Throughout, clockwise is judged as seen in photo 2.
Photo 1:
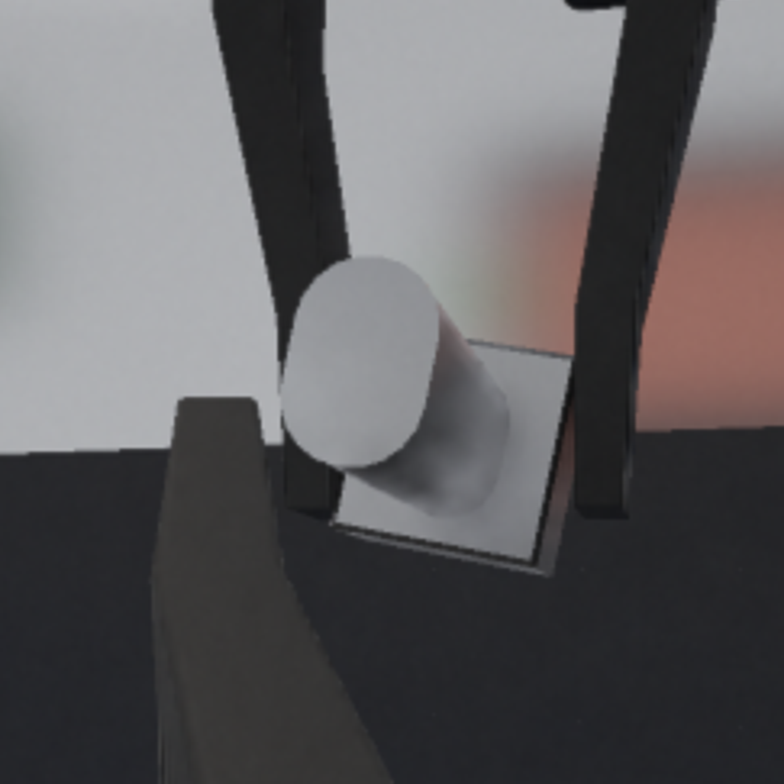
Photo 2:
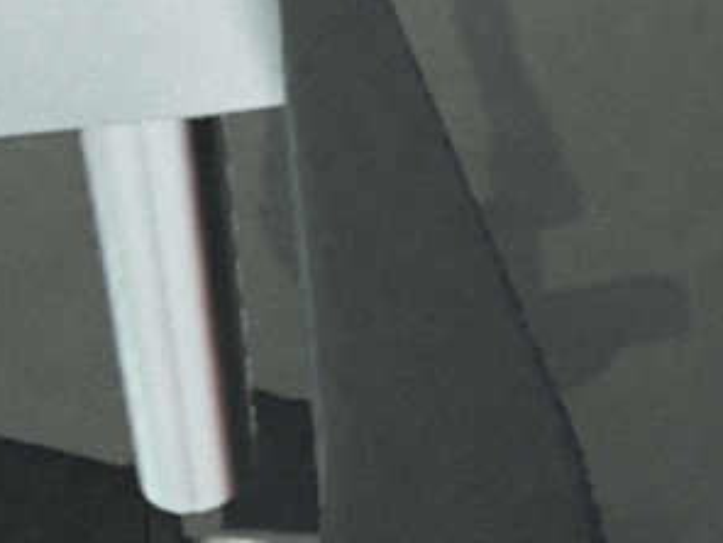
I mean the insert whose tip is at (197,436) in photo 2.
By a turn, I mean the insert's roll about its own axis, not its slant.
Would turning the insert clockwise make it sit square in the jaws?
Yes
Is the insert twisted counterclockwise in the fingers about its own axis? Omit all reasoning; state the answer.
Yes
